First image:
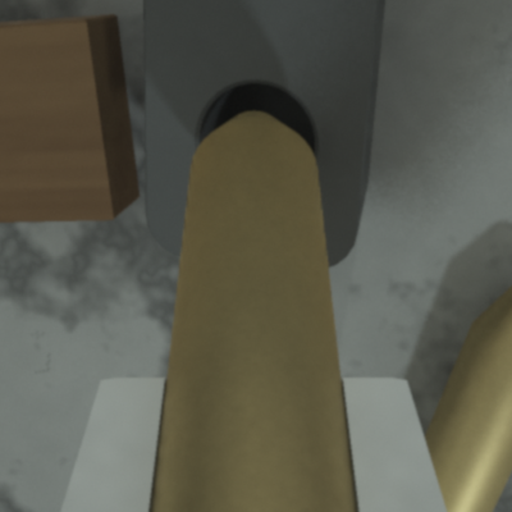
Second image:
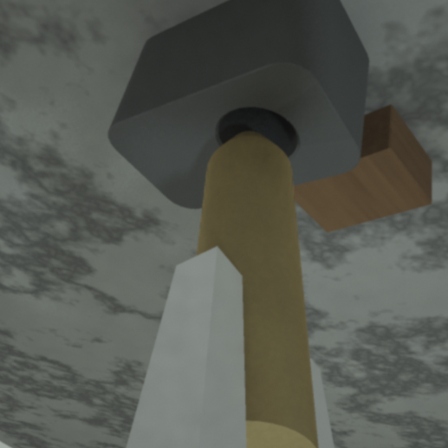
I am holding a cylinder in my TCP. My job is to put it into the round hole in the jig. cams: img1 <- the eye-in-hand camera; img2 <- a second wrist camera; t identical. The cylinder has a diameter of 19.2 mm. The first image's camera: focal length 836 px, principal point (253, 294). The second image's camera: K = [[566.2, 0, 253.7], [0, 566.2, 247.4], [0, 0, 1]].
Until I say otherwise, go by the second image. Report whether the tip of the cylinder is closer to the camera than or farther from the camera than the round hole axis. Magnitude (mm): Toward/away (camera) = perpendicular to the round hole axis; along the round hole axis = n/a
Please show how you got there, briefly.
The second image: tip at (249, 149), round hole at (257, 139)
The first image: tip at (253, 138), round hole at (255, 144)
Let g be the gap along the axis, d the offset away from the second image's camera, and s the offset to the right in the second image
s ≈ -1.2 mm
In the second image it looks 2.7 mm out along the axis: 0.74 g + 0.67 d = 2.7
In the first image it looks -0.8 mm across the axis (right is positive): -1.0 d - 0.05 s = -0.8
Solving: g = 2.9 mm, d = 0.9 mm
Answer: farther, 0.9 mm
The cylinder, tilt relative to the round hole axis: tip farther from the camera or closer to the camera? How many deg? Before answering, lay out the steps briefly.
If it were straight, the cylinder would be seen about 49° from end-on
It's seen about 30° from end-on
Its back end leans 49 - 30 = 19° closer to the camera, so its tip points farther from the camera
Answer: farther, 19°
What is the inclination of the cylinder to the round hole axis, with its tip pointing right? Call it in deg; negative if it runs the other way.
-6
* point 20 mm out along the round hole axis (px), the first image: (231, 172)
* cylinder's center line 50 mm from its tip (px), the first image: (253, 355)
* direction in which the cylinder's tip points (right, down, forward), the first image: [0.00, -0.64, 0.77]
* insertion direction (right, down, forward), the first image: [0.18, -0.37, 0.91]
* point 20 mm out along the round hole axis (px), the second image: (242, 205)
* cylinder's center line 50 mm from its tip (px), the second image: (247, 296)
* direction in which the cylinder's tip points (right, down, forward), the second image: [0.00, -0.64, 0.77]
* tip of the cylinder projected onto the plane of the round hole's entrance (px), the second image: (251, 140)
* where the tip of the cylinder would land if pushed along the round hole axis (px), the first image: (256, 135)
